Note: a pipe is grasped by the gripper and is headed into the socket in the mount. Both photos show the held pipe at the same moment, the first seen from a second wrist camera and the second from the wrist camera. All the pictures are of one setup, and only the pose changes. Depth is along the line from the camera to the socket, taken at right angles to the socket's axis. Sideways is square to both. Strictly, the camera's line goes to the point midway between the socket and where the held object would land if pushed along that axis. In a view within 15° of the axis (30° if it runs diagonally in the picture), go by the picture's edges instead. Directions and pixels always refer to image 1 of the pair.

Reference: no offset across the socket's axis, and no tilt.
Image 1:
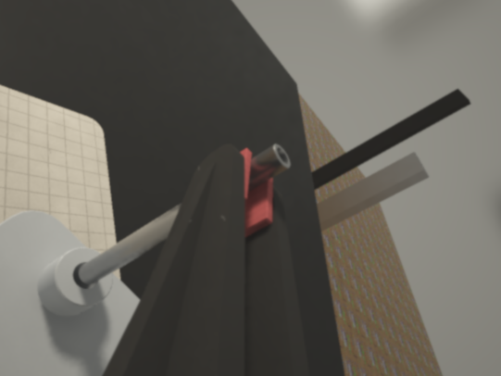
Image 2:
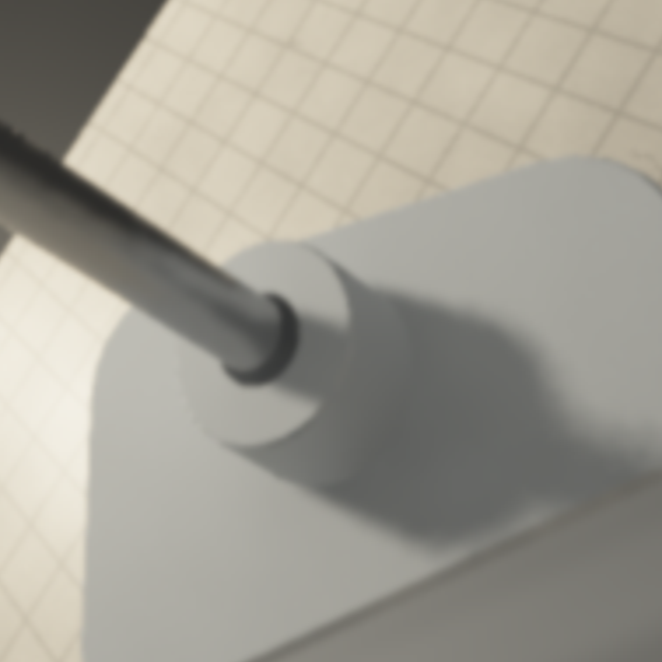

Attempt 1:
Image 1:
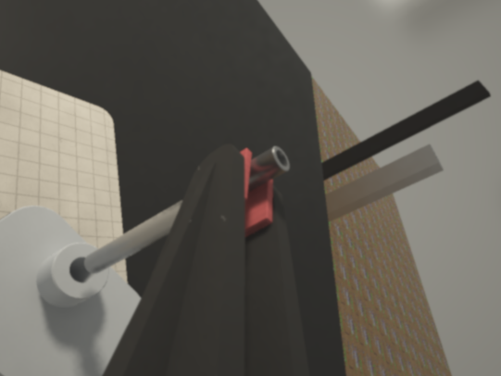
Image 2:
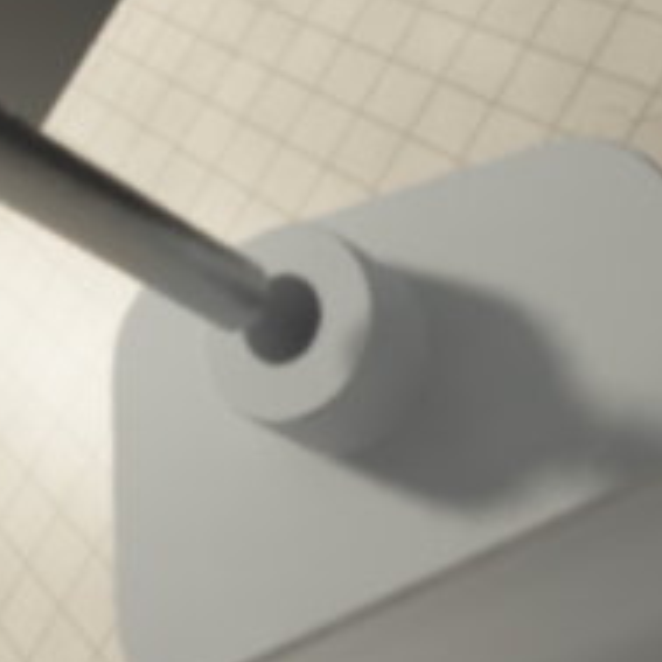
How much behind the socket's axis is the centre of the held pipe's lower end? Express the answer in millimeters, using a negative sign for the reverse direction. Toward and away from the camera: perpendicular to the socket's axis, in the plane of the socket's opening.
-0.2

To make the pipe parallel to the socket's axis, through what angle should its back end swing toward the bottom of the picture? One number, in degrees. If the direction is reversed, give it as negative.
0

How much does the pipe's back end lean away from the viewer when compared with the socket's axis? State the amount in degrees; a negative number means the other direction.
0
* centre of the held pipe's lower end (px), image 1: (94, 263)
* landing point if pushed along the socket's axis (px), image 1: (82, 270)
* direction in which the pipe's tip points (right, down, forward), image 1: [-0.81, 0.45, 0.36]

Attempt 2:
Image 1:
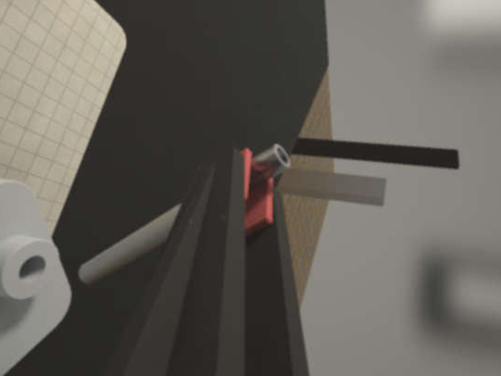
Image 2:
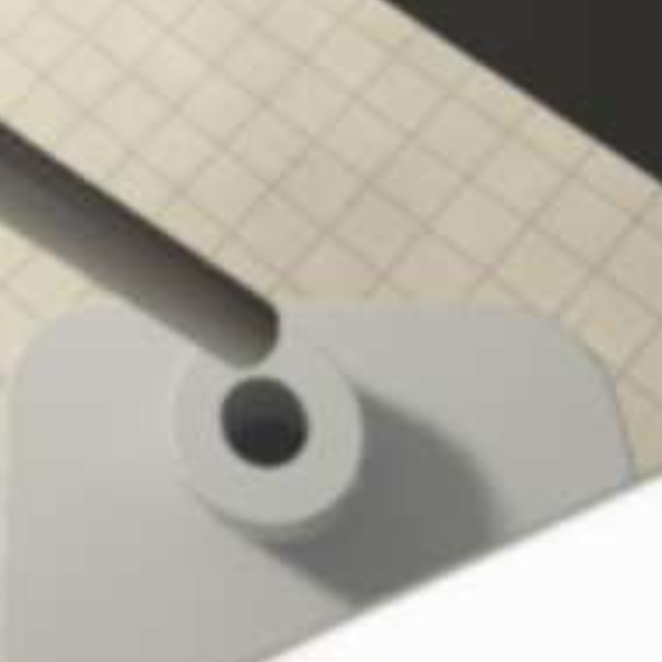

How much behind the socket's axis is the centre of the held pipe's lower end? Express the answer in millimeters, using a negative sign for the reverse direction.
2.0

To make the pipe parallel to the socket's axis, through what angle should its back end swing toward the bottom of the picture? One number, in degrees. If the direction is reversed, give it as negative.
28

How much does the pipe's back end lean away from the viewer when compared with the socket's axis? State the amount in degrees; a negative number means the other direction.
-22
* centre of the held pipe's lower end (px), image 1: (89, 273)
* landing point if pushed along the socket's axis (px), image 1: (41, 262)
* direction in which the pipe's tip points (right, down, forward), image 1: [-0.81, 0.49, 0.31]

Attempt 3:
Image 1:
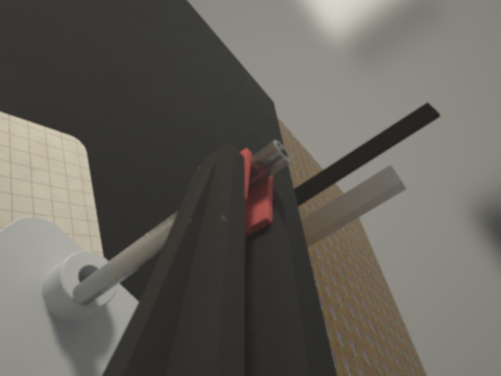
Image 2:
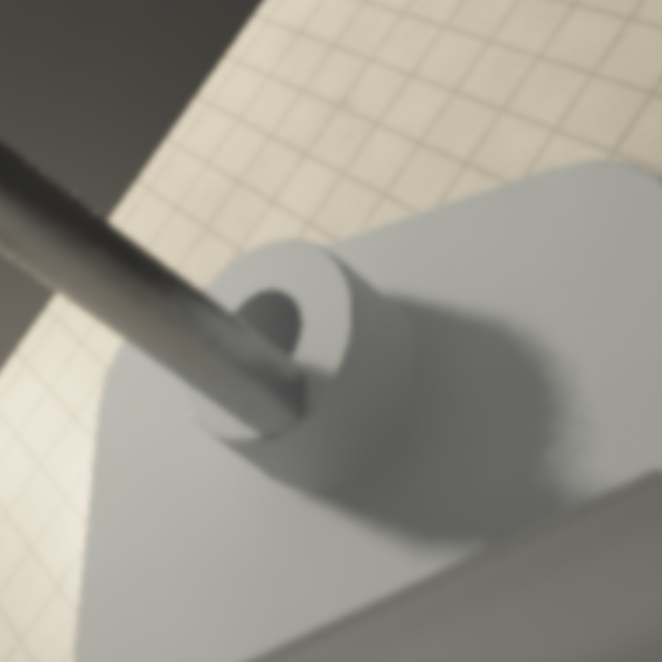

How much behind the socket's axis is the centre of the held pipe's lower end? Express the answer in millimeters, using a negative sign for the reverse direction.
-6.0

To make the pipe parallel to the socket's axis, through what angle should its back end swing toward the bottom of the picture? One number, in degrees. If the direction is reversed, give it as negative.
1

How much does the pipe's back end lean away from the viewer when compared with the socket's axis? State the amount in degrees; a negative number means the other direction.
0
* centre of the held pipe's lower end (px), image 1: (83, 293)
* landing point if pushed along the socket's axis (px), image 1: (83, 294)
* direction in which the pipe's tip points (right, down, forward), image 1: [-0.79, 0.56, 0.23]

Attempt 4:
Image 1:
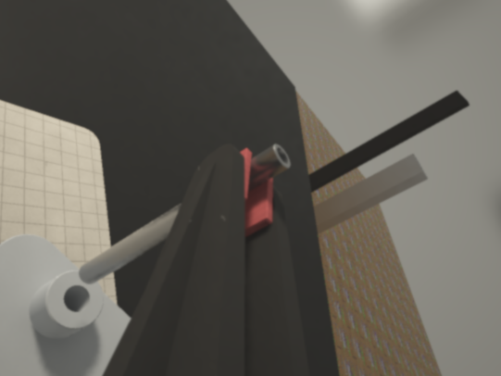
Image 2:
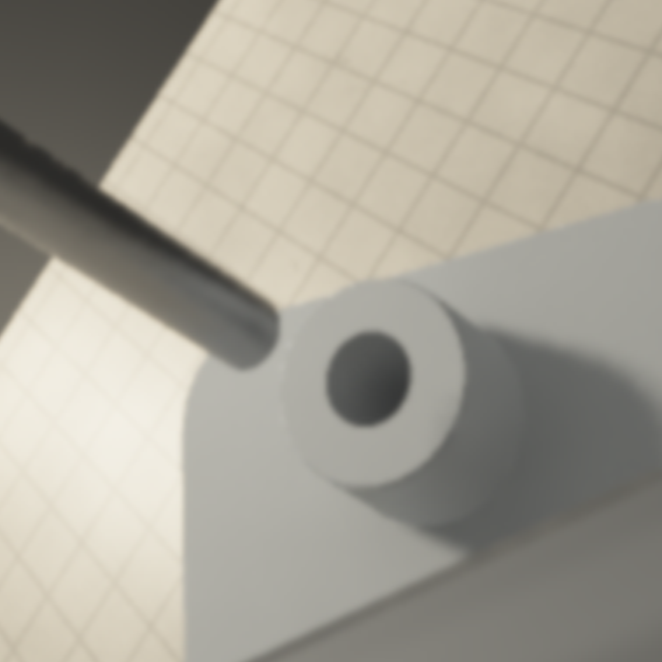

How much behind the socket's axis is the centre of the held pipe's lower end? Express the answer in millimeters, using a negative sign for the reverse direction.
-0.5

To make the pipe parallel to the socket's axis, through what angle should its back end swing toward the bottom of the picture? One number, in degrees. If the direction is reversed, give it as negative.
0

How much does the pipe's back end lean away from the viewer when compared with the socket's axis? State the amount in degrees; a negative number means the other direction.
0
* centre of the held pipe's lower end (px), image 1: (89, 273)
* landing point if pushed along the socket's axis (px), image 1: (68, 286)
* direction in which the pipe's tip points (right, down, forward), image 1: [-0.81, 0.49, 0.31]

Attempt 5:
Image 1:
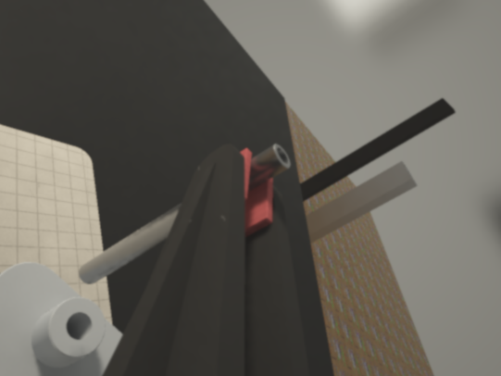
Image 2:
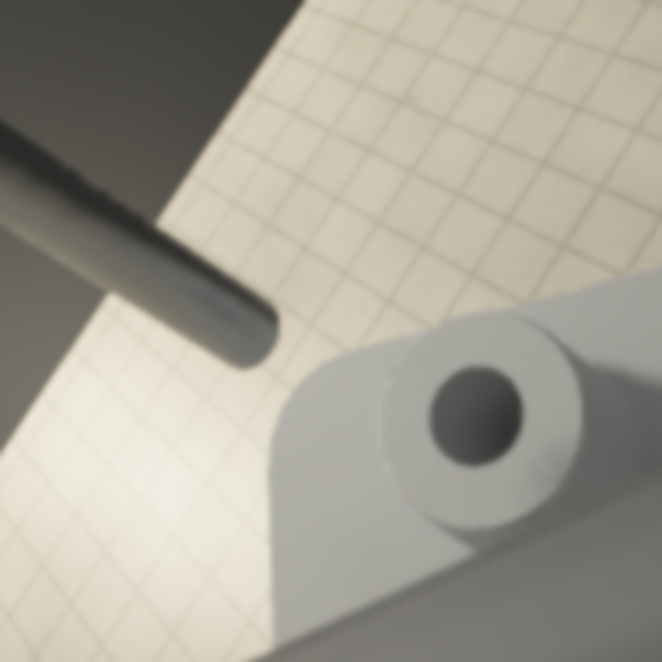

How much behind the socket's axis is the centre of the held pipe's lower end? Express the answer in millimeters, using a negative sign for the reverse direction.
-0.2

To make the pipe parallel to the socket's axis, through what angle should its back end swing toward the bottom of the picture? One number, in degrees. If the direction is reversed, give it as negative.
-1

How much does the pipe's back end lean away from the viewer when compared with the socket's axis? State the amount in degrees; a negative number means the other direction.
-2
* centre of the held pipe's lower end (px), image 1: (89, 273)
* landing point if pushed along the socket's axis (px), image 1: (59, 292)
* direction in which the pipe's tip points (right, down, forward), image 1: [-0.81, 0.49, 0.31]
